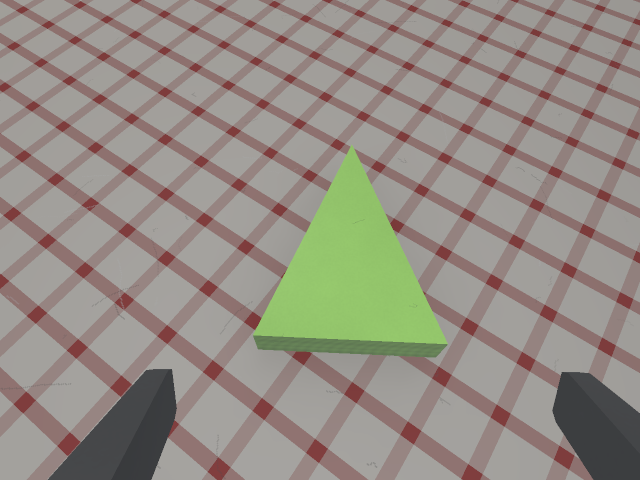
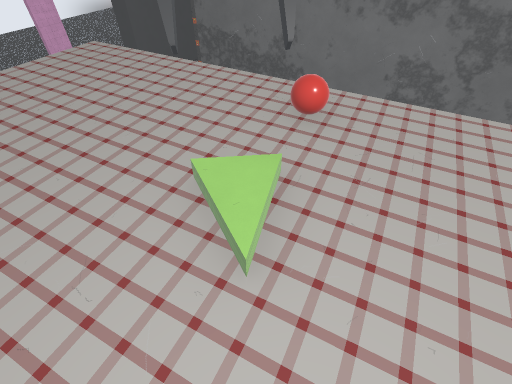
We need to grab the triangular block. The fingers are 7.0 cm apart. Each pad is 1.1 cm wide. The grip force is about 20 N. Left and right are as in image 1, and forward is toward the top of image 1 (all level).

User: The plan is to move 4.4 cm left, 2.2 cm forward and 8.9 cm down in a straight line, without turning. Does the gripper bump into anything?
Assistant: Yes.
